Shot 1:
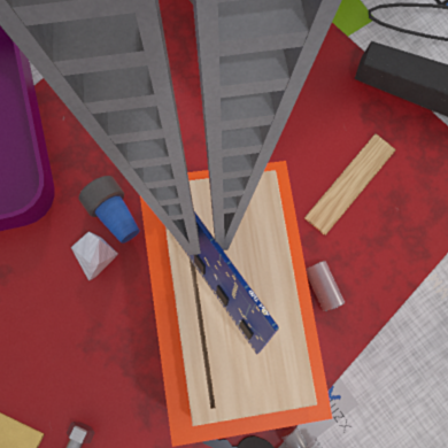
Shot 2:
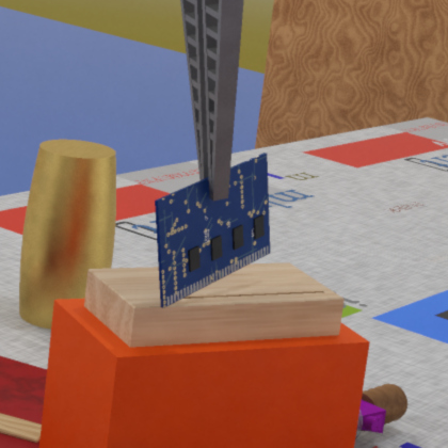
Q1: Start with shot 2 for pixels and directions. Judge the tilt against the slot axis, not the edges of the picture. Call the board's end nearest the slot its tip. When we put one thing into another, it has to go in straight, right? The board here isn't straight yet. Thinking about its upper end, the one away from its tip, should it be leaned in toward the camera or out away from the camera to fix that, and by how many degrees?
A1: Out away from the camera, 5 degrees.
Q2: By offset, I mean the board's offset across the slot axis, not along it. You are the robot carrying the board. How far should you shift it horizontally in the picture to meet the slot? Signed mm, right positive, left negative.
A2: +14.2 mm
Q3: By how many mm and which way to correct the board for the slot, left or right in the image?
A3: 14.2 mm right
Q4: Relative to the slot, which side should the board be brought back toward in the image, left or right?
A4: Right
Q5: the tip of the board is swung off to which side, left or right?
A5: right
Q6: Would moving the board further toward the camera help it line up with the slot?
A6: No
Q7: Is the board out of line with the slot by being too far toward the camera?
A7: Yes
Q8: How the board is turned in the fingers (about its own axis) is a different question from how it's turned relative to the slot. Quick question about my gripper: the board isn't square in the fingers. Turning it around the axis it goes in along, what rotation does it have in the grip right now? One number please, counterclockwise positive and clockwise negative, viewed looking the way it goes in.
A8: 27°
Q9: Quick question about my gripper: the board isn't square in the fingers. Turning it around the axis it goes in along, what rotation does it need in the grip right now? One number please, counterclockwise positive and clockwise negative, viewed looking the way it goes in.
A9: -27°
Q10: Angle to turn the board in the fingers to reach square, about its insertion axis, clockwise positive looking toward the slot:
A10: +27°
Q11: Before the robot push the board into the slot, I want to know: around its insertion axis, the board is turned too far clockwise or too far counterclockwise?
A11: Too far counterclockwise
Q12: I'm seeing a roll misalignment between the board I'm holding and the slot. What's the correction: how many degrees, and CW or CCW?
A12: 25° CW
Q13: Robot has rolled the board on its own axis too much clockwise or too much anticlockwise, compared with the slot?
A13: anticlockwise
